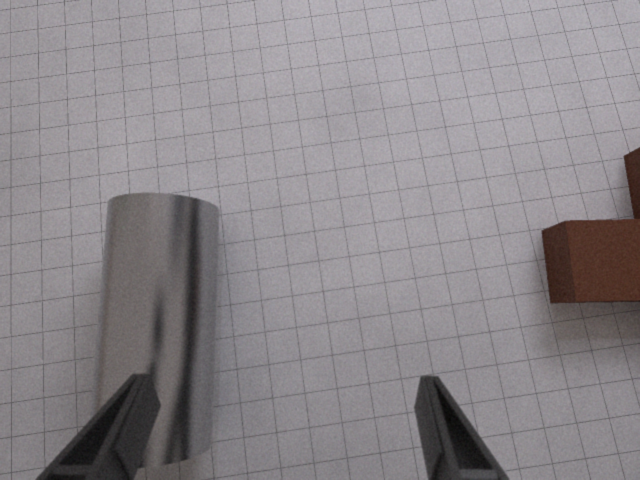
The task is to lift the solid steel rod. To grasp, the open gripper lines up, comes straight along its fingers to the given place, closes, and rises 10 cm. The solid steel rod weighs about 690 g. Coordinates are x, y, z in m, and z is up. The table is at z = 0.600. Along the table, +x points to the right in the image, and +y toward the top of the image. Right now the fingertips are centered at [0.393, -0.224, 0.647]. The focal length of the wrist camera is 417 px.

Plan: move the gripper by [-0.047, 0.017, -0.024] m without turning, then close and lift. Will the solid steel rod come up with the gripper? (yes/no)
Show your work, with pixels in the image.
Open fingertips: [47, 323] and [256, 324]
Their height above the table: 0.024 m
Way in: clear.
The fingers overlap it by 0.026 m from their tips.
Width at the pads: 0.037 m
Once gripped, the pads press on it about 5° from head-on.
Weight: about 690 g
Center of mass: [159, 322]
The pads can hold that.
Answer: yes
